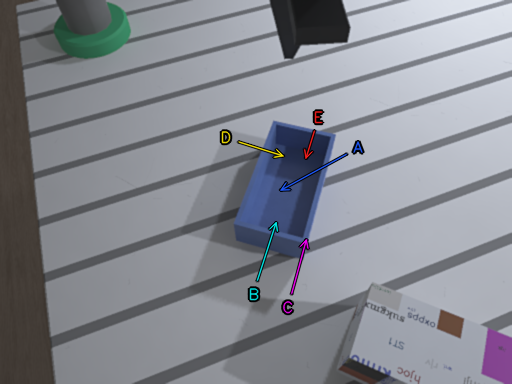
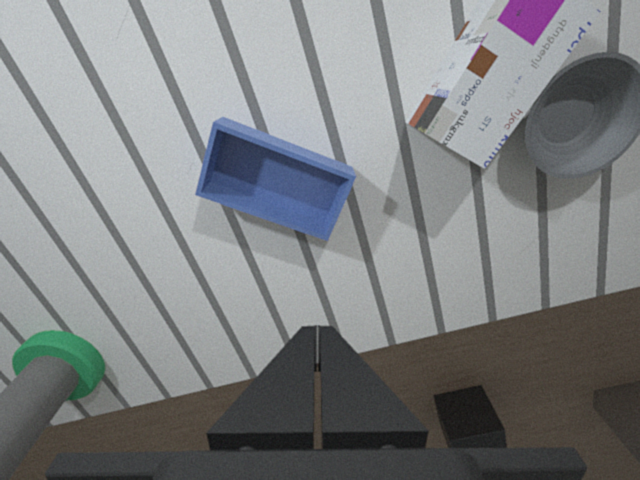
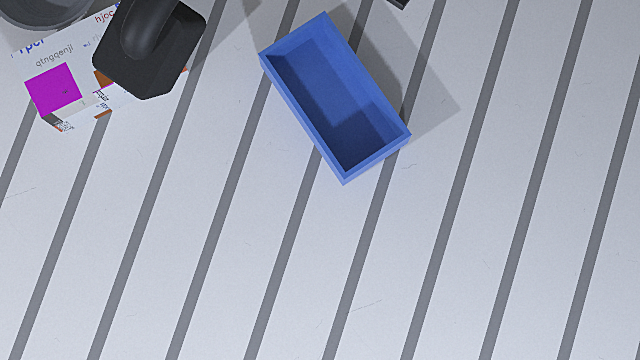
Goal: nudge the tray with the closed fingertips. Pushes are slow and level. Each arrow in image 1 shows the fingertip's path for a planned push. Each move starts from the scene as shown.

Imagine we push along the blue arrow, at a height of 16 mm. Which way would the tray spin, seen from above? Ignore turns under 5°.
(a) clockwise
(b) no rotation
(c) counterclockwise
c

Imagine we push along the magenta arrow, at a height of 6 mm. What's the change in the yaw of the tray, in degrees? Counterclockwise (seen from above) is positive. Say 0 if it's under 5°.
14
